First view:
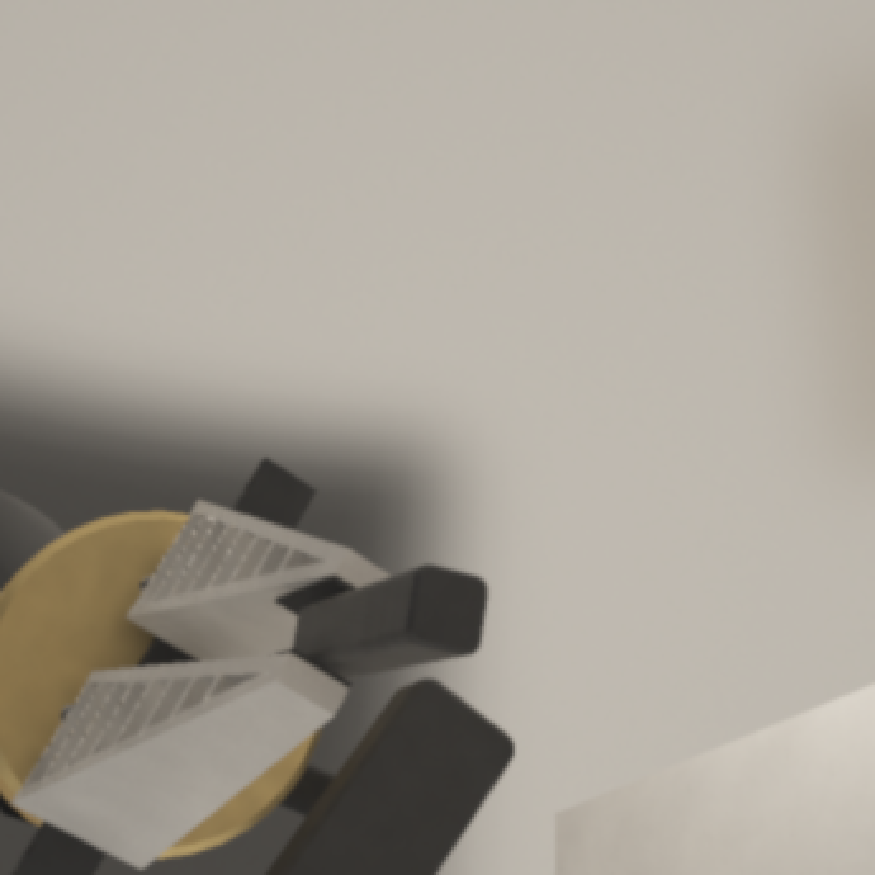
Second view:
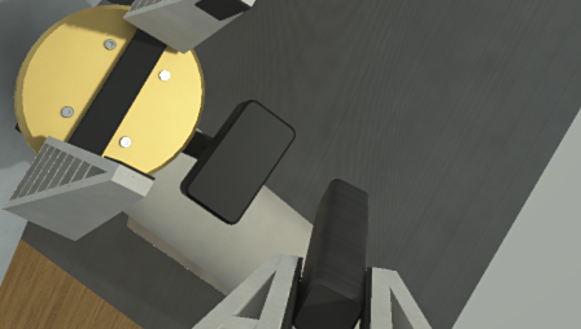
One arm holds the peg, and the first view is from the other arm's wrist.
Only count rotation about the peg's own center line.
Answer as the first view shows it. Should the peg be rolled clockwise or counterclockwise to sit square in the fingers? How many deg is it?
clockwise, 19°
